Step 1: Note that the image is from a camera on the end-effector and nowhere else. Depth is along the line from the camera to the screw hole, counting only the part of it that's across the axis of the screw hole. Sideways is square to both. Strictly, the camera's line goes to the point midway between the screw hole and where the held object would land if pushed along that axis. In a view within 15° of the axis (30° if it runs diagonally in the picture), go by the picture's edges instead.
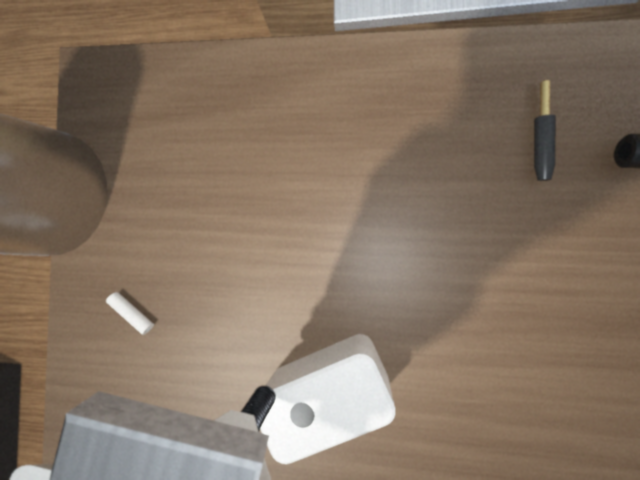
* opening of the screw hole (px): [302, 415]
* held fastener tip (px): [265, 395]
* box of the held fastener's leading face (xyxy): [254, 385, 276, 406]
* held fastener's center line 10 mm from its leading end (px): [256, 410]
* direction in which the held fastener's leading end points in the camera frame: [0.19, -0.11, 0.98]
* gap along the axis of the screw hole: 5.1 mm
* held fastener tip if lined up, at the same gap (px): [299, 421]
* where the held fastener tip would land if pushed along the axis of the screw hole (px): [268, 390]

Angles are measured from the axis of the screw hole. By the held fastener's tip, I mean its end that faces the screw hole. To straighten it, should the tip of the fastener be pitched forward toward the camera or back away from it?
The tip should be pitched back away from the camera.

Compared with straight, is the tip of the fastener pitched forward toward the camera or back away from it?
The tip is pitched forward toward the camera.

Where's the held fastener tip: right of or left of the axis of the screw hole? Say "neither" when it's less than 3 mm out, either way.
left

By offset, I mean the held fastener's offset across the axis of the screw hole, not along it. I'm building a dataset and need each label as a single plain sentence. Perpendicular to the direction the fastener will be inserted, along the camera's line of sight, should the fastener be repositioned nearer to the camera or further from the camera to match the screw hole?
It should be repositioned further from the camera.

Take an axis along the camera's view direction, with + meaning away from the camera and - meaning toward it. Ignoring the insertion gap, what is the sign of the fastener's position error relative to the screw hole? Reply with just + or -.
-
